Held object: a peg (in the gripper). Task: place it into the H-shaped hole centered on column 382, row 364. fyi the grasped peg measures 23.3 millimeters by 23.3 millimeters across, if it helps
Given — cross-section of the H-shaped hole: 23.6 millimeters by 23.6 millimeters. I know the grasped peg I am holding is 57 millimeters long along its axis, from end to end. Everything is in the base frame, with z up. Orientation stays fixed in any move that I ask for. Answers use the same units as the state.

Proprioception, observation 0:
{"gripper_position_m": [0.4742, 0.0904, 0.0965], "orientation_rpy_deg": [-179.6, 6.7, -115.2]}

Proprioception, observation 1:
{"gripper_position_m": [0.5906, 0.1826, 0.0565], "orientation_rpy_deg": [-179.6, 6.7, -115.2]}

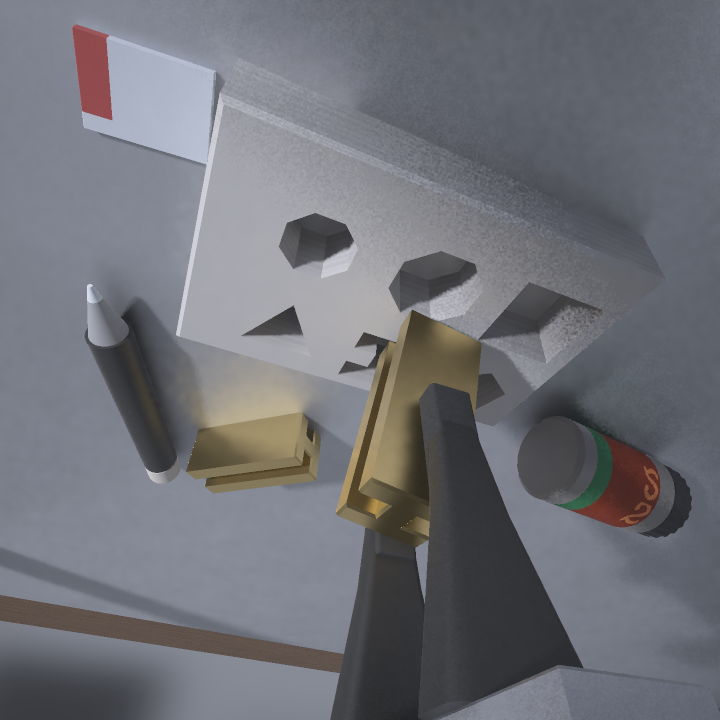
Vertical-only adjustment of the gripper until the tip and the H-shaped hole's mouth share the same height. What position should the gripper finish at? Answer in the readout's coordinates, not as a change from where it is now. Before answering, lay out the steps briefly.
Now at [0.5906, 0.1826, 0.0565]
Move by [0.0000, 0.0000, -0.0040]
x: 0.5906 + 0.0000 = 0.5906
y: 0.1826 + 0.0000 = 0.1826
z: 0.0565 - 0.0040 = 0.0525
Answer: [0.5906, 0.1826, 0.0525]

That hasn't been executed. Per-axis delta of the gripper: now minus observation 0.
[0.1164, 0.0922, -0.0400]

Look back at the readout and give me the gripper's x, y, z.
[0.5906, 0.1826, 0.0565]

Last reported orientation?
[-179.6, 6.7, -115.2]
